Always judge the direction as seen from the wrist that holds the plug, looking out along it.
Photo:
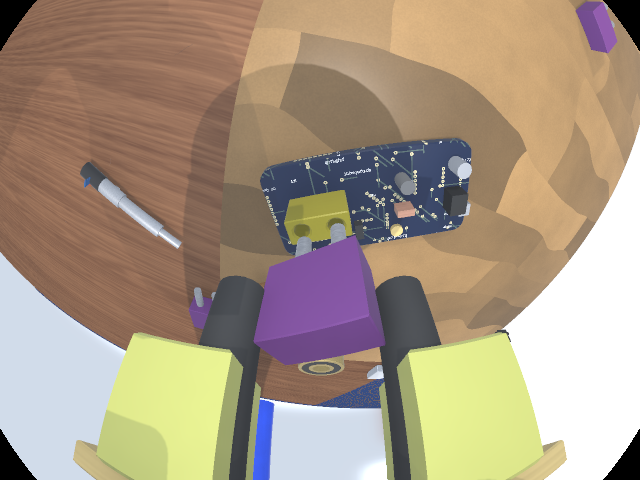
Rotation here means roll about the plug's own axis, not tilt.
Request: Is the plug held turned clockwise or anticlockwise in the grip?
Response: Anticlockwise
